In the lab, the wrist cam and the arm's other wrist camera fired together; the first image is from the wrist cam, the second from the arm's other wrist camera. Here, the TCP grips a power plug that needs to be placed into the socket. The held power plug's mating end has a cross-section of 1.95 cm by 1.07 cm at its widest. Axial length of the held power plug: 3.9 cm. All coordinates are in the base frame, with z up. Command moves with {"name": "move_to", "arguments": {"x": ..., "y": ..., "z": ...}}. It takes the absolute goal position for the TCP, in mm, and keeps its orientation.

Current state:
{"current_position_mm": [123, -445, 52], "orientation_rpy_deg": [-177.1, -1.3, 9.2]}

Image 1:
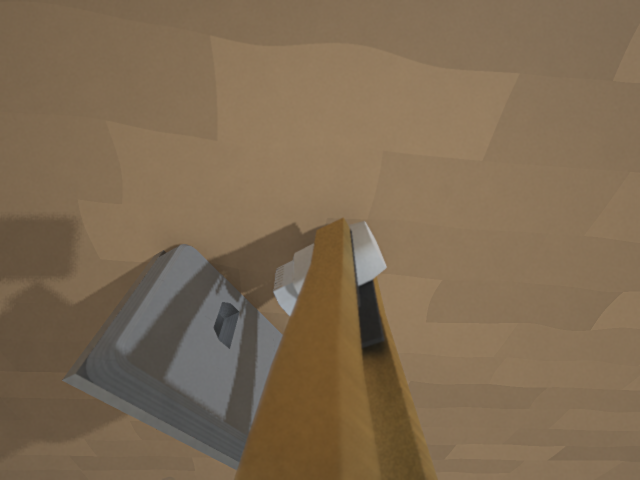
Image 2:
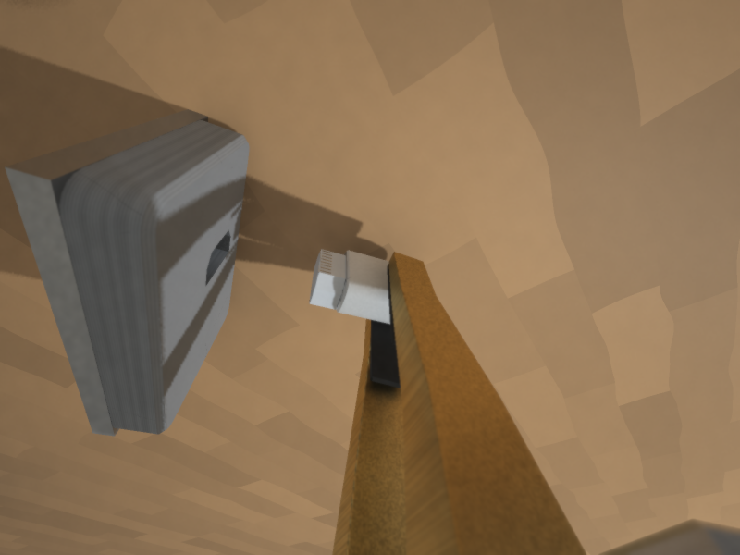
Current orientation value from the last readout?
[-177.1, -1.3, 9.2]
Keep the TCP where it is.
{"name": "move_to", "arguments": {"x": 123, "y": -445, "z": 52}}
